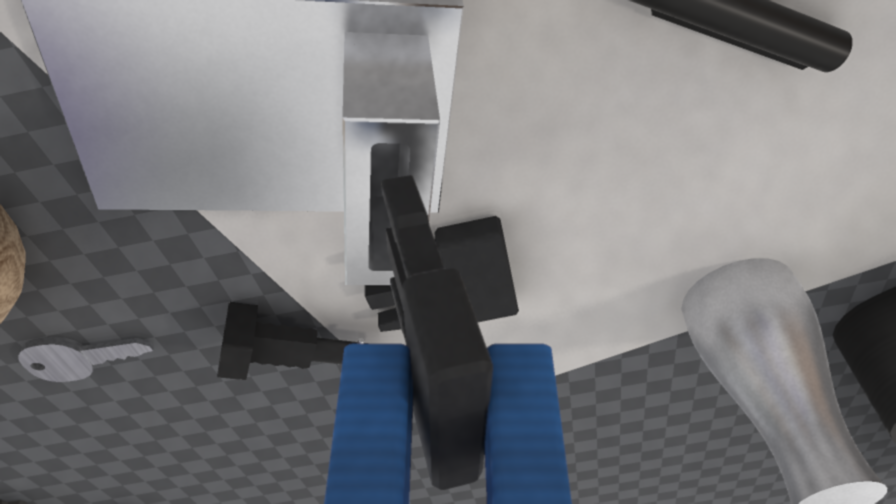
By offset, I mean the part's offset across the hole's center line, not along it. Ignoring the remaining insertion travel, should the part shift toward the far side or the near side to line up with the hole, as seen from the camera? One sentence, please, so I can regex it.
It should shift toward the far side.

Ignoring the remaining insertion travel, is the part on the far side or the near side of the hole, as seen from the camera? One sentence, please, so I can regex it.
It is on the near side.

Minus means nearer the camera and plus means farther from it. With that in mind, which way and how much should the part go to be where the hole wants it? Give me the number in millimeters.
+1 mm

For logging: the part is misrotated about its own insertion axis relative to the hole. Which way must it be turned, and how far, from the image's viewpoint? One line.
clockwise 5.6 degrees

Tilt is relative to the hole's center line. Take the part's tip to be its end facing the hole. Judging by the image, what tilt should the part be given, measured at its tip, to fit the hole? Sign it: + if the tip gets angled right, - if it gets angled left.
9.4°

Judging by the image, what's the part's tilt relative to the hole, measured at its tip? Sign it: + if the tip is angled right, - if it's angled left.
-9.4°

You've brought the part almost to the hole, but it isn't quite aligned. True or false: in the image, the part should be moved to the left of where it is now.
True

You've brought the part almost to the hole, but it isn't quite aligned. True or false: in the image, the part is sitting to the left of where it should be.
False

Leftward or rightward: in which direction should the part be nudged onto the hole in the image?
Leftward
